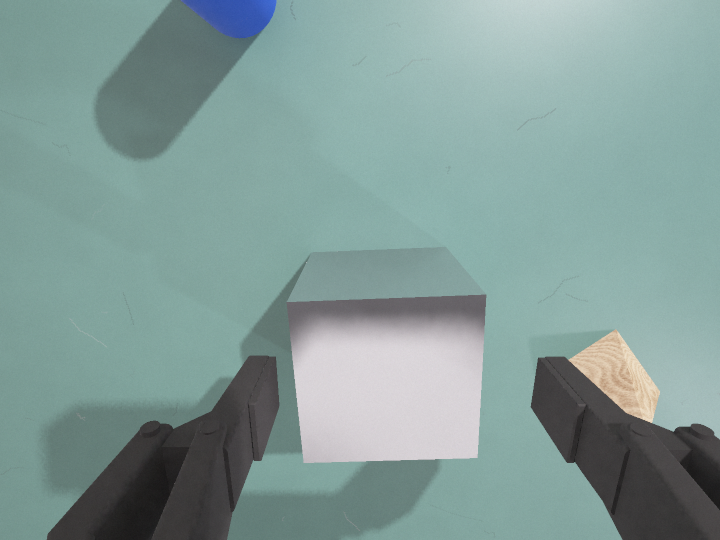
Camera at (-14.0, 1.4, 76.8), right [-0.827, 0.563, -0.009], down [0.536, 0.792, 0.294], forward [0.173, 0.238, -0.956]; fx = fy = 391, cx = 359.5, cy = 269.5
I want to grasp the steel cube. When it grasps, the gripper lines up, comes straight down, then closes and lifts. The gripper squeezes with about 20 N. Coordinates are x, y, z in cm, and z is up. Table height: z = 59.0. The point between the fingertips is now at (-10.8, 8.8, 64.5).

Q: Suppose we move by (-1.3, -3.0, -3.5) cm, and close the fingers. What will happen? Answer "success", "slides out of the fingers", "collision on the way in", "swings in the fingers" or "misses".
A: swings in the fingers
